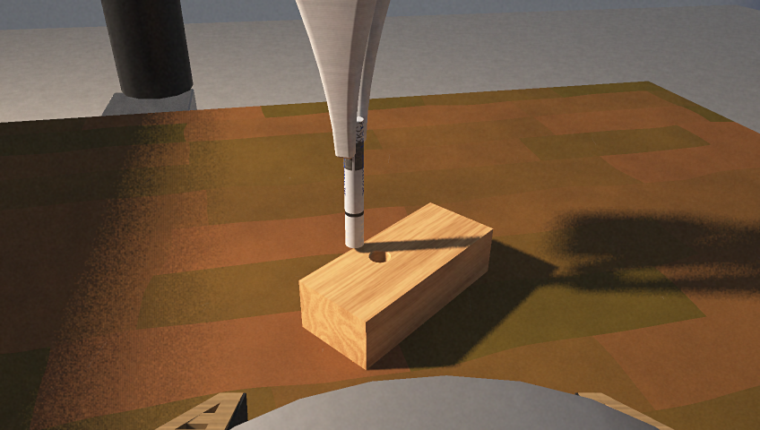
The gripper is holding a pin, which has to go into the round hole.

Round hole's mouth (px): (379, 256)
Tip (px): (354, 243)
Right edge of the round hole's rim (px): (389, 256)
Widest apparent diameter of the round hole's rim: 20 px
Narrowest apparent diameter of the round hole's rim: 11 px
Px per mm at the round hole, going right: 2.4
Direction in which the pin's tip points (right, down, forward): [-0.01, 0.88, 0.48]
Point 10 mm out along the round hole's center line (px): (380, 235)
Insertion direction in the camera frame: [-0.01, 0.86, 0.50]
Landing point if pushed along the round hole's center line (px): (354, 248)
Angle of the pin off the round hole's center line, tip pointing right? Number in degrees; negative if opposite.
0
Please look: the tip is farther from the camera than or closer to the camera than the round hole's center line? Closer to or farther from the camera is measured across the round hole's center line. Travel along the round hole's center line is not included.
Farther
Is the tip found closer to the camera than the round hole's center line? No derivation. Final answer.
No
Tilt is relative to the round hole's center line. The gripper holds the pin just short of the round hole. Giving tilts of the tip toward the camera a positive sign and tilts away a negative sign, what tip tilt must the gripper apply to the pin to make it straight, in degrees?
-2°
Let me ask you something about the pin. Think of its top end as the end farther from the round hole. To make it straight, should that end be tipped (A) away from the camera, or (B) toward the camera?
B
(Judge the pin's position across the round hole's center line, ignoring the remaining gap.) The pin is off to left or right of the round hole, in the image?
Left
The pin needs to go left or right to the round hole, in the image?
Right
